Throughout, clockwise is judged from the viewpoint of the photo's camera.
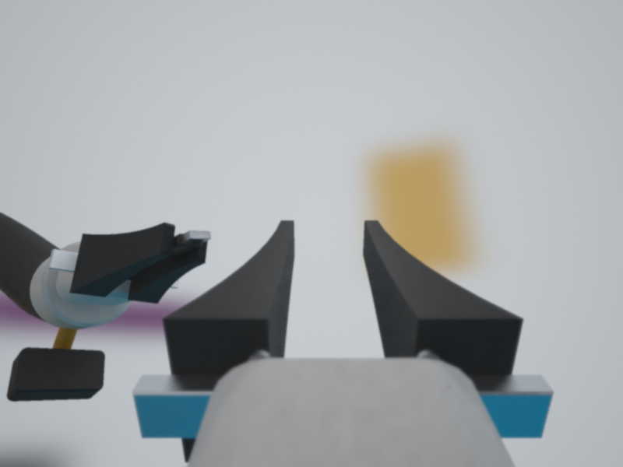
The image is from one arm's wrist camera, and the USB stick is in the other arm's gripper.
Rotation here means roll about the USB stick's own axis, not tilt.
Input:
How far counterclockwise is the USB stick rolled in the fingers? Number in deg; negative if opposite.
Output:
12
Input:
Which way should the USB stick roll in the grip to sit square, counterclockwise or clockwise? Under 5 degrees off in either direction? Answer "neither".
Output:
clockwise
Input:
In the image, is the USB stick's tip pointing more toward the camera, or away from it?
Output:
toward
